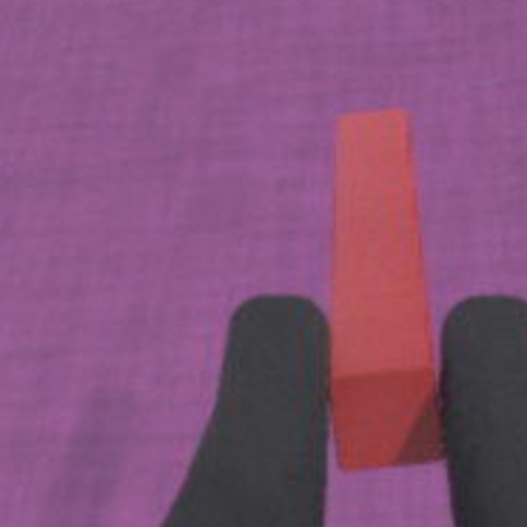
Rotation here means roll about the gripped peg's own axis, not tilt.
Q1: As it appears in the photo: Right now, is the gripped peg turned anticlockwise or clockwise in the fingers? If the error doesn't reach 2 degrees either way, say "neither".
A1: Anticlockwise

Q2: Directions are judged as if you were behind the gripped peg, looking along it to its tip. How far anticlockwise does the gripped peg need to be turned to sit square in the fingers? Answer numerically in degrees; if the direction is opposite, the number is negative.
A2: -7

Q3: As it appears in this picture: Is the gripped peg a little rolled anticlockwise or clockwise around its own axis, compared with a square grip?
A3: Anticlockwise
